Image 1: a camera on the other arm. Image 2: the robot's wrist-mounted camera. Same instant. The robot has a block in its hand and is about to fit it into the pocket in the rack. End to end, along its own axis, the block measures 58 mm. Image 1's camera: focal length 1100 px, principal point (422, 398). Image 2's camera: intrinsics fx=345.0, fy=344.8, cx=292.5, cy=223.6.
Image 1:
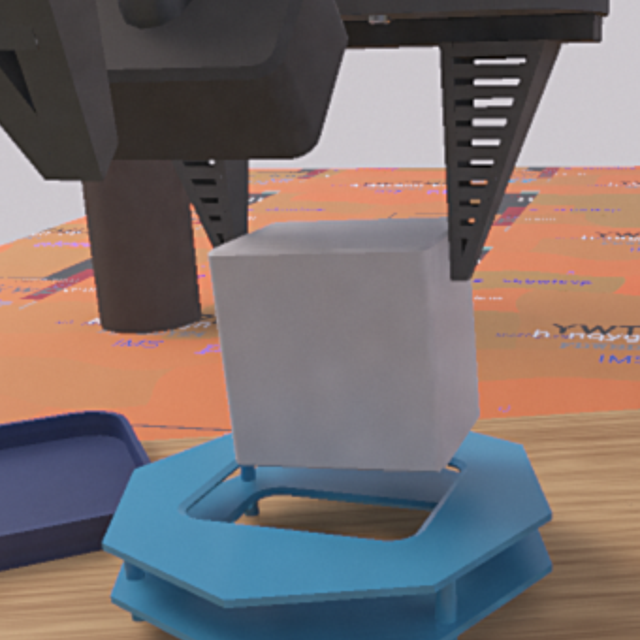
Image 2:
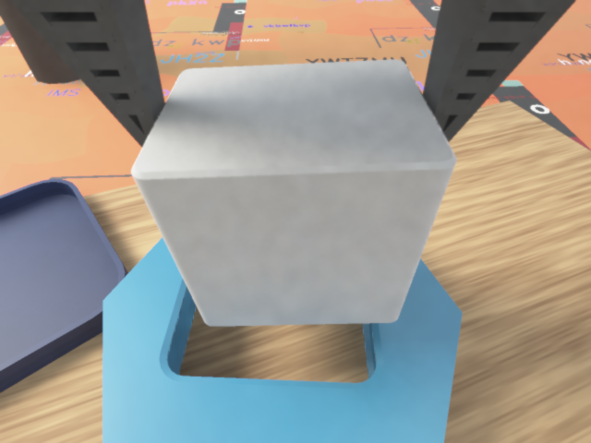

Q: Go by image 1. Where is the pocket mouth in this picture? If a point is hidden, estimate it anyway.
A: (327, 486)
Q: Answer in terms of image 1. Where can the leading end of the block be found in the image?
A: (362, 440)
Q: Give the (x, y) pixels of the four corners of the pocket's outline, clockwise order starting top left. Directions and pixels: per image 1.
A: (175, 513), (261, 442), (466, 461), (409, 539)
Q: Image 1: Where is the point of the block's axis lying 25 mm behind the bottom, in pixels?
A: (353, 354)
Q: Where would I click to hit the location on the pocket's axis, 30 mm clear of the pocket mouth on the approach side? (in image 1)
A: (319, 384)
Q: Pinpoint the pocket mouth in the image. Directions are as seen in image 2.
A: (275, 301)
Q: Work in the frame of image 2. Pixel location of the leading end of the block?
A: (299, 264)
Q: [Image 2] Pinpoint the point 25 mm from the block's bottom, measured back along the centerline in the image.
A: (297, 213)
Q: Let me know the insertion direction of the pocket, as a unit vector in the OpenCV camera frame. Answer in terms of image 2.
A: [0.00, 0.67, 0.74]
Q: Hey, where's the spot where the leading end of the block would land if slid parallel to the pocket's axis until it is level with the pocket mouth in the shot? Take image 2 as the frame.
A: (299, 283)
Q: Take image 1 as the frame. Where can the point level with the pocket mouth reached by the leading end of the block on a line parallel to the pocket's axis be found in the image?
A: (364, 478)
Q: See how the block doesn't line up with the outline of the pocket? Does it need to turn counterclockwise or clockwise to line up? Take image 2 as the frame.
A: clockwise
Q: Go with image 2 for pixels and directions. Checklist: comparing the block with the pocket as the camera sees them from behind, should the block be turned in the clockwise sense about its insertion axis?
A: Yes
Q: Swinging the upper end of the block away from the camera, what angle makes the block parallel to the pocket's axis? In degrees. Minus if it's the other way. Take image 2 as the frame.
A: -0.5
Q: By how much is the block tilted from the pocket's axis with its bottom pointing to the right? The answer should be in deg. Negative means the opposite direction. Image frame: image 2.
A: +2.3
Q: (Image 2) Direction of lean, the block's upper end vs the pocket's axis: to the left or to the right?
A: Left
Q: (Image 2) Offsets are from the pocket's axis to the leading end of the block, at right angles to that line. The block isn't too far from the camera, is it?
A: Yes, it is.
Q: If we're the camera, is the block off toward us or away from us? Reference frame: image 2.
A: away from us
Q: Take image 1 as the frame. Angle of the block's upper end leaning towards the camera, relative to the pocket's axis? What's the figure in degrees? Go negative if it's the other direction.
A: -1.3
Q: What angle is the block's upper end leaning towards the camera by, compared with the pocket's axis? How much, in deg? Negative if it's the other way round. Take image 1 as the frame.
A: -1.3
